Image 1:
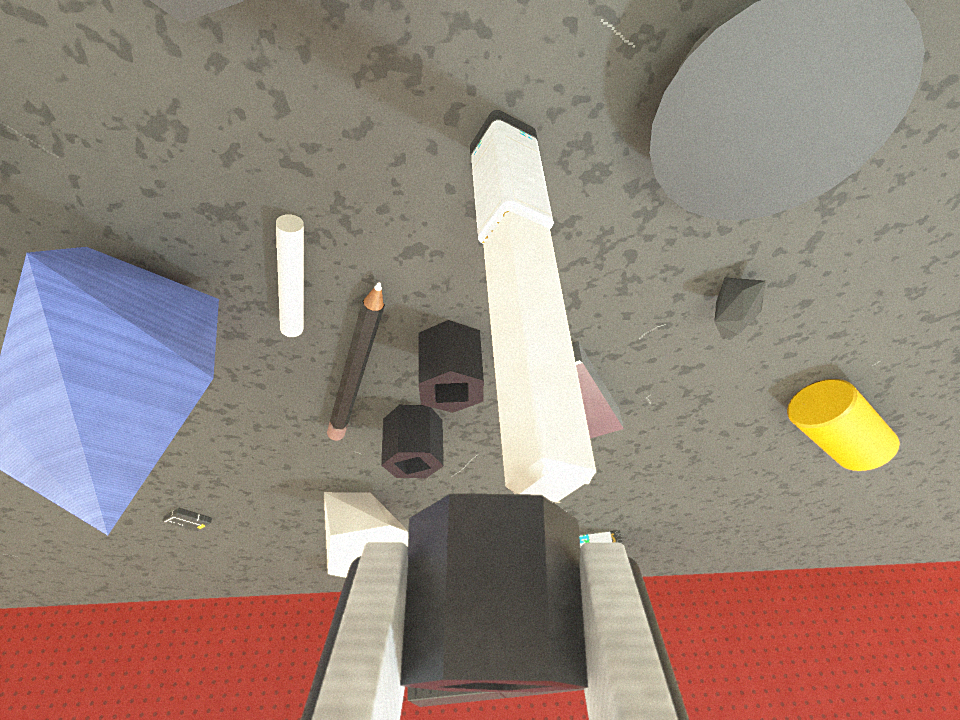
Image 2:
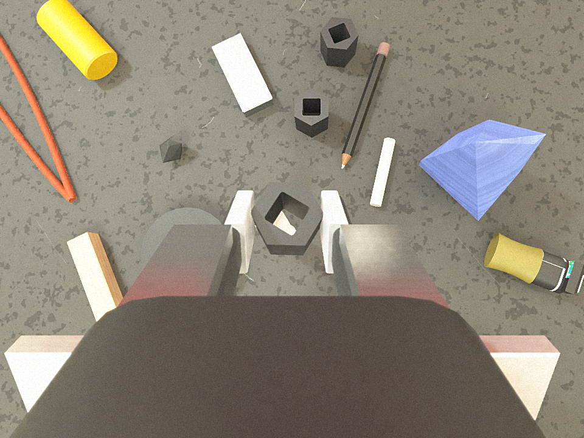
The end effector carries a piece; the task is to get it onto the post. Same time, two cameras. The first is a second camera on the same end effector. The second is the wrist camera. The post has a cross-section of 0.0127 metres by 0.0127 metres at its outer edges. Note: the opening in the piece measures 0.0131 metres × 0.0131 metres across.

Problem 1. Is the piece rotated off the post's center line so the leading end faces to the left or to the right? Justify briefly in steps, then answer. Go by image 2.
Leading end at [287, 227]
20 mm back along its center line: [287, 216]
If it were straight, that would be at [283, 222]
The difference has a component of 3.5 px to the right
At about 2.51 px/mm, that's 3.5 / 2.51 = 1.4 mm
Its rear end leans asin(1.4 / 20) = 4° that way, so its leading end points to the left
Answer: Left
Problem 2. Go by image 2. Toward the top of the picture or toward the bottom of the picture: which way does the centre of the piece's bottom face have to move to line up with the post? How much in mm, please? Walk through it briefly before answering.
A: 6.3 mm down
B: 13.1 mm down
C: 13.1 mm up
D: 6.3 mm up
Leading end at [287, 227], post at [265, 216]
Gap along the axis ≈ 7.5 mm
Pushed straight on, it lands at [289, 229]
Its miss has a component of 13.2 px toward the bottom of the picture
Scale that way ≈ 2.11 px/mm
Offset = 13.2 / 2.11 = 6.3 mm
Answer: D
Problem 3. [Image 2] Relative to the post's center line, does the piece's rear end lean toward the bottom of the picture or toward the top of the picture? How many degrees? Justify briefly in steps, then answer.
Leading end at [287, 227]
20 mm back along its center line: [287, 216]
If it were straight, that would be at [283, 222]
The difference has a component of 5.4 px toward the top of the picture
At about 2.49 px/mm, that's 5.4 / 2.49 = 2.2 mm
Its rear end leans asin(2.2 / 20) = 6° that way, so its leading end points toward the bottom of the picture
Answer: 6° up
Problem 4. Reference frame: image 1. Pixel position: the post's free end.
[551, 488]
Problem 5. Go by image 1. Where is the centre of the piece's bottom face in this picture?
[493, 517]
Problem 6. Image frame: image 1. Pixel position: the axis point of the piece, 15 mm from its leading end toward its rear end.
[494, 611]
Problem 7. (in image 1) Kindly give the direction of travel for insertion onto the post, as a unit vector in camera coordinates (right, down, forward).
[-0.06, -0.79, 0.61]
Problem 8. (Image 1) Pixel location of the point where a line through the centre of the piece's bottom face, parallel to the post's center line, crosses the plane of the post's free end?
[490, 477]
